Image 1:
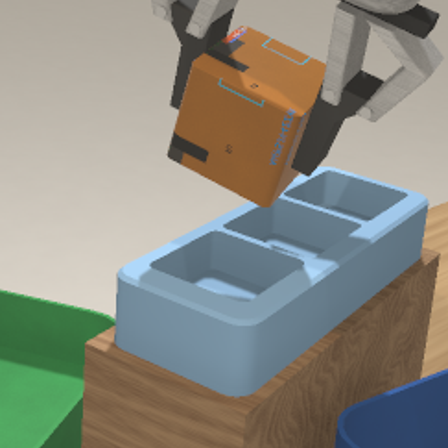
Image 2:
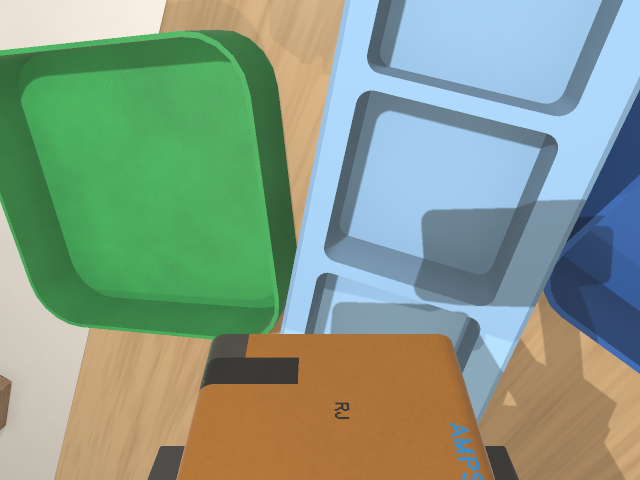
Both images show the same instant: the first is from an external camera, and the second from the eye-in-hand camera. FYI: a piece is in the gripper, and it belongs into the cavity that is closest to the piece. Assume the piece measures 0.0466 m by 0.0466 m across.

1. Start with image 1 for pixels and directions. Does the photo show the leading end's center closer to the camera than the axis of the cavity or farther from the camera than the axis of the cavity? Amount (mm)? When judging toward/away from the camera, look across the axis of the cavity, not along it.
16.1 mm farther

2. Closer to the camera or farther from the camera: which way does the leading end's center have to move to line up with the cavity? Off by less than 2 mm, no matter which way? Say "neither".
closer

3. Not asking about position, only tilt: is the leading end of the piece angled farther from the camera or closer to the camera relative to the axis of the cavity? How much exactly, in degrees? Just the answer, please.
15° farther

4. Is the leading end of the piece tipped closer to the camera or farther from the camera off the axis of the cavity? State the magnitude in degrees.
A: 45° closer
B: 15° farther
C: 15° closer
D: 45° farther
B

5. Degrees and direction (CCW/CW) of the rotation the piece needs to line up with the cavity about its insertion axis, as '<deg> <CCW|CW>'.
10 CW

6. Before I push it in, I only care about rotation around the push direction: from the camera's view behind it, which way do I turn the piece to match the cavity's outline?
Clockwise

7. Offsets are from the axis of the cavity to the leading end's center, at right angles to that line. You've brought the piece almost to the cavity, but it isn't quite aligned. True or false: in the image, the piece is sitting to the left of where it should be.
False
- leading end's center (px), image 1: (240, 157)
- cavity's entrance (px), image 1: (228, 263)
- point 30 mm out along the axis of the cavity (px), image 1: (234, 194)
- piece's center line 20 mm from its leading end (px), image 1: (253, 117)
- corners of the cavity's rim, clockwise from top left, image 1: (145, 265), (214, 229), (308, 262), (244, 304)
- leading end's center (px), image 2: (330, 411)
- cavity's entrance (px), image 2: (378, 359)
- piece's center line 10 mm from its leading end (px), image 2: (331, 454)
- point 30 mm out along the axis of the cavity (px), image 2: (358, 434)
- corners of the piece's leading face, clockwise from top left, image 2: (208, 333), (455, 333), (425, 472), (233, 472)
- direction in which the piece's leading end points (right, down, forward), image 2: [0.00, -0.55, 0.83]
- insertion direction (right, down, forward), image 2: [0.27, -0.40, 0.88]
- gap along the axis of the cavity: 40.0 mm
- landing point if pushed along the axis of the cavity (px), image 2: (365, 313)
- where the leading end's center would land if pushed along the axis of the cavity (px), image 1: (233, 247)

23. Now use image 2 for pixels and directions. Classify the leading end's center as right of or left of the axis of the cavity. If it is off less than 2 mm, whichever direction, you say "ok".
left

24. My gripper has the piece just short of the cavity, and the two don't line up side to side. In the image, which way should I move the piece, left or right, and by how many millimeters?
Right, 7.6 mm
